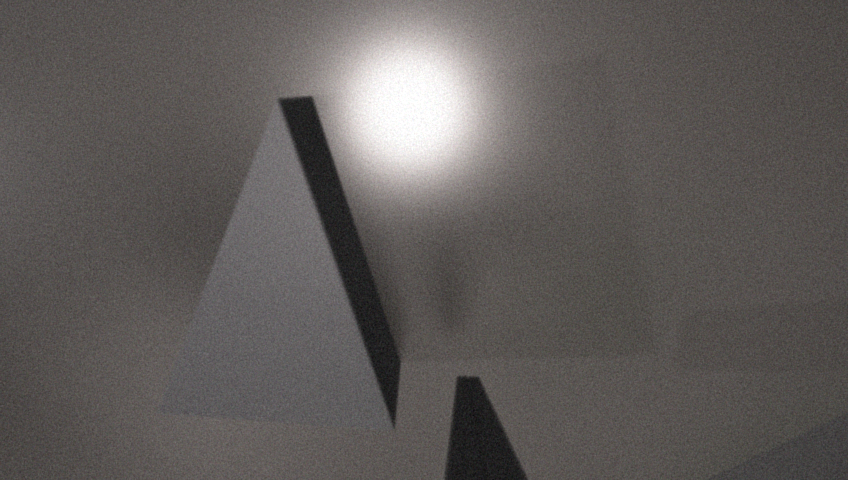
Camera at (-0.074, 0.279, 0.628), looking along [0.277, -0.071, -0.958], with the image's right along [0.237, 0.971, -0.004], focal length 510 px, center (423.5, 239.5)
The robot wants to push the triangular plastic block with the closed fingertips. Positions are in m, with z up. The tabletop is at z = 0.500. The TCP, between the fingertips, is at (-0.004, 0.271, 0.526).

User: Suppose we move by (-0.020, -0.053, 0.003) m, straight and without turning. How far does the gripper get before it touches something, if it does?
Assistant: About 0.015 m

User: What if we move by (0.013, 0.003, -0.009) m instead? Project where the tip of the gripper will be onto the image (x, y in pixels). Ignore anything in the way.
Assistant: (486, 423)

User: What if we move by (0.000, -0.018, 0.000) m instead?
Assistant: (389, 420)
